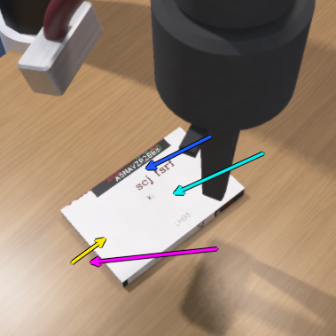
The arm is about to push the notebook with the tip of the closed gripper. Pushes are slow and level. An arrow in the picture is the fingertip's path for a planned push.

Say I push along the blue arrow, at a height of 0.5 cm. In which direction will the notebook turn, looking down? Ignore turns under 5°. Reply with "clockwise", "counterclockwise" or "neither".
counterclockwise
